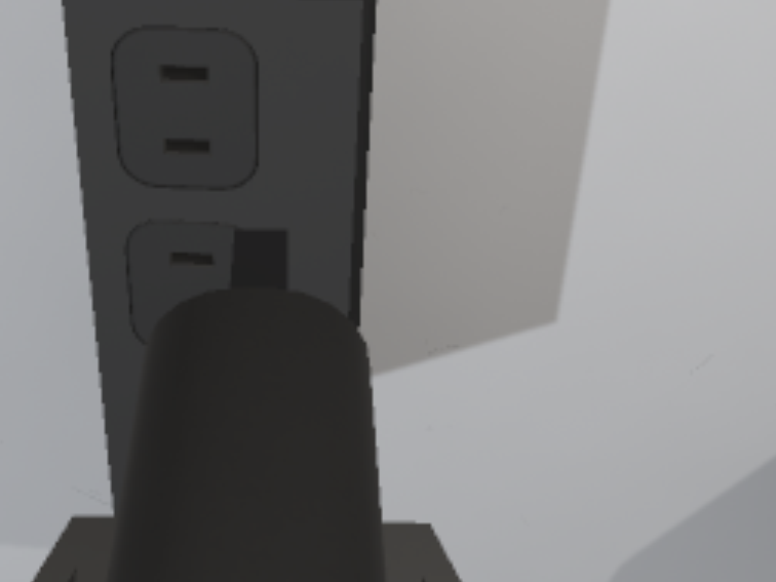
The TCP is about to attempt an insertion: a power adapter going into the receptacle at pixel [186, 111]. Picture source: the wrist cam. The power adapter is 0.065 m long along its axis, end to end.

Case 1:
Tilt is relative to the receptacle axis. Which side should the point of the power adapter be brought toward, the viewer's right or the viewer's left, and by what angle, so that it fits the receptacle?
The viewer's right, 3.5°

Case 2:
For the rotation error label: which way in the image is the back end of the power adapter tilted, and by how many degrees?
Right, 3.5°

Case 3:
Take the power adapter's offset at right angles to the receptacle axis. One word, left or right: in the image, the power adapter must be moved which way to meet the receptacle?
left

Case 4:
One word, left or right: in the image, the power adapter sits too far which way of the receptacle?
right

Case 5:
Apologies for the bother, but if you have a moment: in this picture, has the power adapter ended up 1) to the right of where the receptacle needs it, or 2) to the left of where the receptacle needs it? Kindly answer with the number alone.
1

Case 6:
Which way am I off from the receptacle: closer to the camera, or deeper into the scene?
Closer to the camera.

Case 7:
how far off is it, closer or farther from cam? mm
closer, 5.3 mm

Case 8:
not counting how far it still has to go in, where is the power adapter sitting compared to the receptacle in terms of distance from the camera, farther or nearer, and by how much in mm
nearer, 5.3 mm
